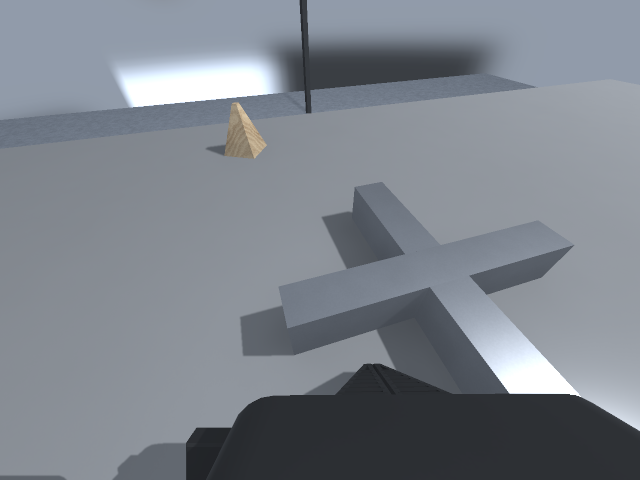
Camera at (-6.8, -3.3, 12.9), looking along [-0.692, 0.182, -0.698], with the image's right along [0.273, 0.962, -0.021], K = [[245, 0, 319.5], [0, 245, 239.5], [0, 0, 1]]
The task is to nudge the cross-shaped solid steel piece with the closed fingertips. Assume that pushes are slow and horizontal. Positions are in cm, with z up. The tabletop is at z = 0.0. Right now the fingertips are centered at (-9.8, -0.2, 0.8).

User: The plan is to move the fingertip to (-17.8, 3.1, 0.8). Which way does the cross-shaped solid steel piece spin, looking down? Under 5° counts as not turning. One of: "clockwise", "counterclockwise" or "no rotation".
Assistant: clockwise

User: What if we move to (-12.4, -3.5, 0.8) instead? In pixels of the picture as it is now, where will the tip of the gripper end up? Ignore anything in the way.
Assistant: (289, 339)

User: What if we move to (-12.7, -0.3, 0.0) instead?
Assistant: (346, 323)
